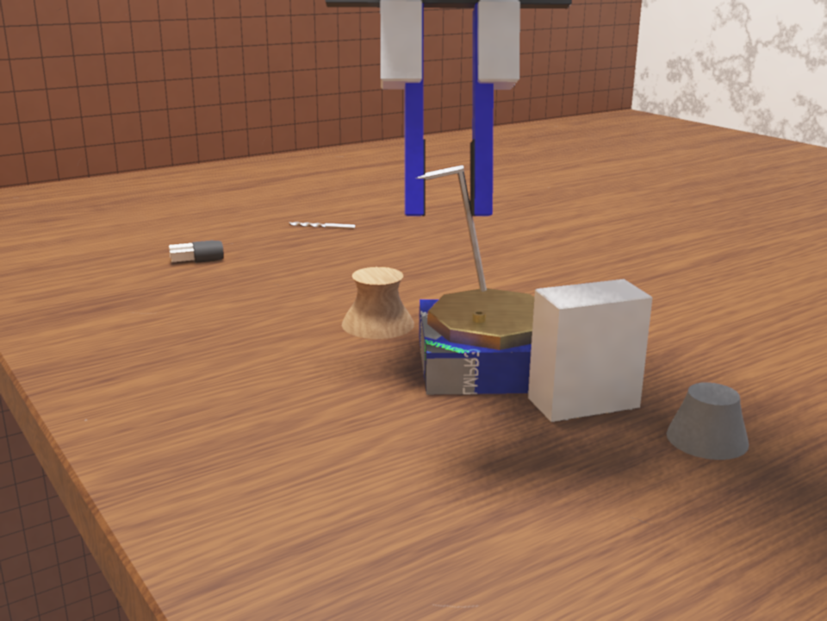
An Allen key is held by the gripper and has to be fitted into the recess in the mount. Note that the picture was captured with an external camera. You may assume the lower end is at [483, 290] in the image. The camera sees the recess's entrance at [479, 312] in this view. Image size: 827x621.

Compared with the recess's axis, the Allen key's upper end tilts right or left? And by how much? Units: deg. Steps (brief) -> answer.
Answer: Lower end at [483, 290]
50 mm back along its center line: [464, 193]
If it were straight, that would be at [487, 189]
The difference has a component of 22.4 px left
At about 2.16 px/mm, that's 22.4 / 2.16 = 10.4 mm
Its upper end leans asin(10.4 / 50) = 12° that way, so its lower end points right
Answer: 12 deg left
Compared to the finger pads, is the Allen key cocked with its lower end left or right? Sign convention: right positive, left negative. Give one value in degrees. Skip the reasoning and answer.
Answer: 12
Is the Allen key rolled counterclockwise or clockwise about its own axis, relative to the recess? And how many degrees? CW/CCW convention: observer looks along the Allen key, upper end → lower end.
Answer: Hard to tell from this view: probably between 45 deg clockwise and 25 deg counterclockwise. A closer look or another angle would help.
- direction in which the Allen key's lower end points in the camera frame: [0.20, 0.88, 0.42]
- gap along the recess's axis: 10.8 mm
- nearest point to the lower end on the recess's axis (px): [480, 292]
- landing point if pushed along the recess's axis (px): [482, 311]
